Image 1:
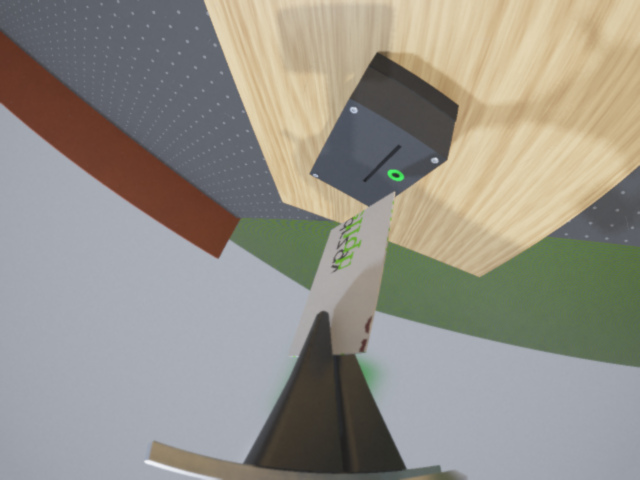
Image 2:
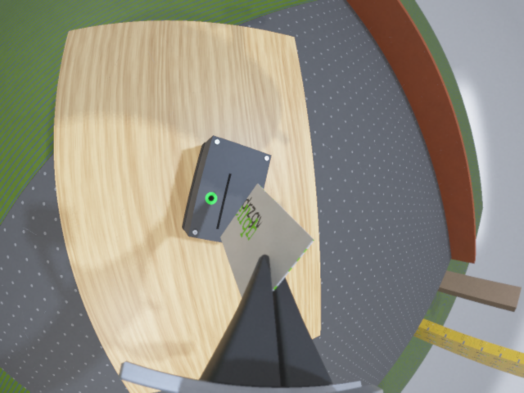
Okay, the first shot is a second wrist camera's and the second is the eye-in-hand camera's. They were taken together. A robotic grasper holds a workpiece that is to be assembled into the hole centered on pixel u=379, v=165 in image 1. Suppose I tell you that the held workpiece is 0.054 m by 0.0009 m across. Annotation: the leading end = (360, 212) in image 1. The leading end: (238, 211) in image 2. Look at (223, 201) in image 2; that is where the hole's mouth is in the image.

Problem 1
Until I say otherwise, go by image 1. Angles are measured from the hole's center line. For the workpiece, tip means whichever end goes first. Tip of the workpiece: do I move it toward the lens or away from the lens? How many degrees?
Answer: Toward the lens, 19°
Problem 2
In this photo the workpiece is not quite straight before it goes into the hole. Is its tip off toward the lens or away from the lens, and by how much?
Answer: Away from the lens, 19°
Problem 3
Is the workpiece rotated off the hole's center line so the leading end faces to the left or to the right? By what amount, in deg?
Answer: left, 6°
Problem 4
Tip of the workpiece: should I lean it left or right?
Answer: Right.
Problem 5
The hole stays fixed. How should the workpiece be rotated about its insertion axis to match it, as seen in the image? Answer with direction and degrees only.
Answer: counterclockwise 15 degrees
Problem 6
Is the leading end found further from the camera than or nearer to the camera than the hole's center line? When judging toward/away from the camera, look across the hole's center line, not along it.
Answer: nearer
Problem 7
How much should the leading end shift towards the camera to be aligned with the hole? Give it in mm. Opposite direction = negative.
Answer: -5.9
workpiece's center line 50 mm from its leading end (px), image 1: (340, 285)
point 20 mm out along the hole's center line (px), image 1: (370, 188)
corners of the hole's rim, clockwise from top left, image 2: (229, 173), (231, 173), (218, 229), (216, 228)
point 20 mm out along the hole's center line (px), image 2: (230, 202)
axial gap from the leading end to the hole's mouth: 41.8 mm
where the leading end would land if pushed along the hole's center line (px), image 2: (223, 207)
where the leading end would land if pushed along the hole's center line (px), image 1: (381, 160)
